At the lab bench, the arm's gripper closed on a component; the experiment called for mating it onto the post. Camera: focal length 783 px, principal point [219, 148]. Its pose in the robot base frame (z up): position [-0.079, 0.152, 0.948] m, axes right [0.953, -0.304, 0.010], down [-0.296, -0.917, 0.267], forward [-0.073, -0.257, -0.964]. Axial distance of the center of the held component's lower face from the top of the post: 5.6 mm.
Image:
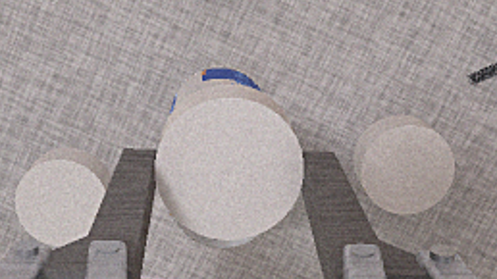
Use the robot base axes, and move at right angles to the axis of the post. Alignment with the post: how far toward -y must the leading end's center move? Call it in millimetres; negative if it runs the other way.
13.9
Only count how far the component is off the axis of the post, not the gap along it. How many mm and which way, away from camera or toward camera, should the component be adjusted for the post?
14.9 mm away from the camera.
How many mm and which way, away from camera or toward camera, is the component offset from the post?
14.9 mm toward the camera.
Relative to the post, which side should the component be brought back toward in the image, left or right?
Left
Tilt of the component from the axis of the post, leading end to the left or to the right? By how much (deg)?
0°
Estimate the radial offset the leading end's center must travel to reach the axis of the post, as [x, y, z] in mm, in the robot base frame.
[-5.8, -13.9, 0.0]
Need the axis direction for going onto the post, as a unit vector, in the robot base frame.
[0.00, 0.00, -1.00]
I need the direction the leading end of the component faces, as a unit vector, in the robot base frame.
[0.00, 0.00, -1.00]
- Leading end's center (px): [227, 150]
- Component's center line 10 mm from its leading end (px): [228, 161]
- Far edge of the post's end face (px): [225, 246]
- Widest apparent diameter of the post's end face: 108 px
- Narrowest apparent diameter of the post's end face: 101 px
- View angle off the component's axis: 16°
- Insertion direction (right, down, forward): [-0.01, -0.27, 0.96]
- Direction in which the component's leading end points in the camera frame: [-0.01, -0.27, 0.96]
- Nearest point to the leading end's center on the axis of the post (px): [223, 203]
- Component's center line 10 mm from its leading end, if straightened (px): [228, 161]
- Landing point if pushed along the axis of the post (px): [227, 145]
